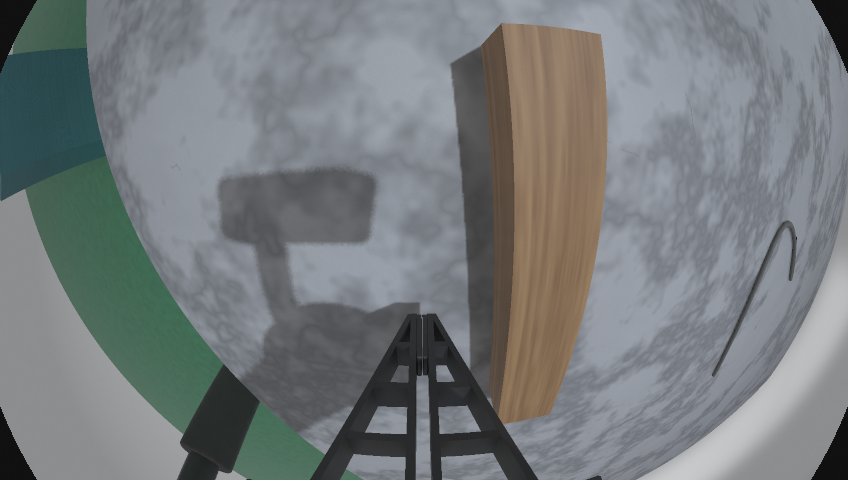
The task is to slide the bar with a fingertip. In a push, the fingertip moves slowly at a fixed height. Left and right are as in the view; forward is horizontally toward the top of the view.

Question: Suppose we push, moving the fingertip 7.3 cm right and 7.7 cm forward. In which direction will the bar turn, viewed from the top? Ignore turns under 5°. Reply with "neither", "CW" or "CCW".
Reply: CW

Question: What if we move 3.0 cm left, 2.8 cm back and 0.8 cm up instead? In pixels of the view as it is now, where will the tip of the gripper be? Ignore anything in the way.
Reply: (356, 379)

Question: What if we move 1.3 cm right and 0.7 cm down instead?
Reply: (453, 311)
